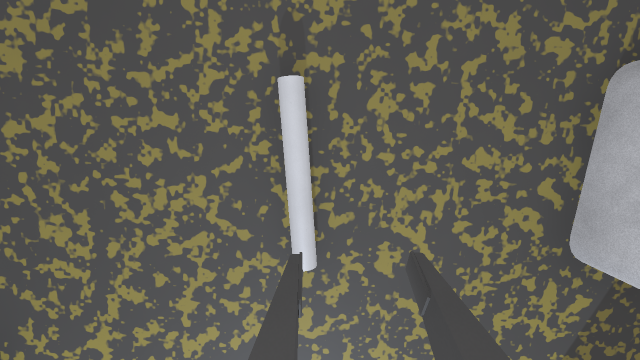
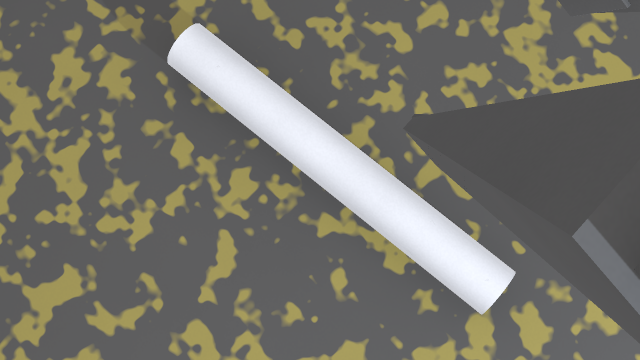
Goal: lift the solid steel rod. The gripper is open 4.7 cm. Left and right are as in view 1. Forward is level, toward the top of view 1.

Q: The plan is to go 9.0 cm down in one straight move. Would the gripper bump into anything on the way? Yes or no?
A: Yes
